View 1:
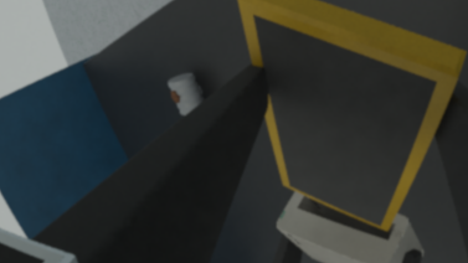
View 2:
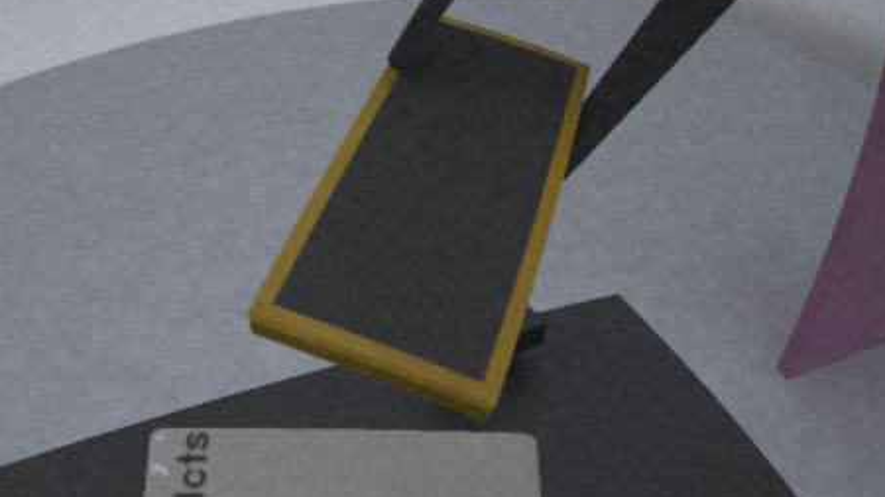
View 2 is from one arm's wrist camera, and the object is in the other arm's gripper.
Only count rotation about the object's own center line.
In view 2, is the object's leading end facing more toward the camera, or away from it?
Toward
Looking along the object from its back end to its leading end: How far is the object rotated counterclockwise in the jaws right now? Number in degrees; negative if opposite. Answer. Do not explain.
-22
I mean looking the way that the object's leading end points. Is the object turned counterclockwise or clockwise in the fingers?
Clockwise
